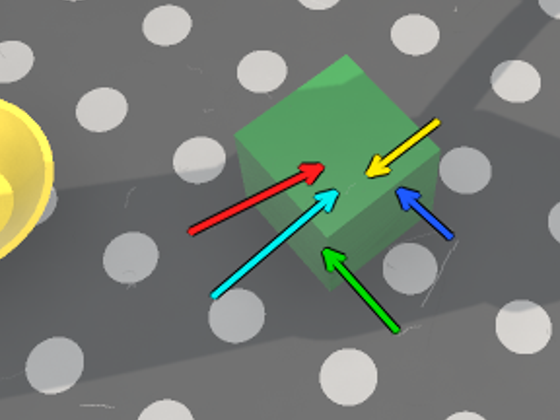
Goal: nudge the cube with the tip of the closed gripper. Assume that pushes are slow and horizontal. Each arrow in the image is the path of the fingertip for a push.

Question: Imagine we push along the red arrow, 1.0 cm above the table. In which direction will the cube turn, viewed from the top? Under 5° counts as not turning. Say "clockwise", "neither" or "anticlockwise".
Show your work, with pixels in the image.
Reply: The push goes from (191, 231) to (319, 167).
In the image, it goes mostly right.
The center of mass is at (338, 174). Projected to the push's height, it's at (338, 193).
The push's line passes above the center of mass.
Pushing right, above the center of mass, turns it clockwise.
Answer: clockwise
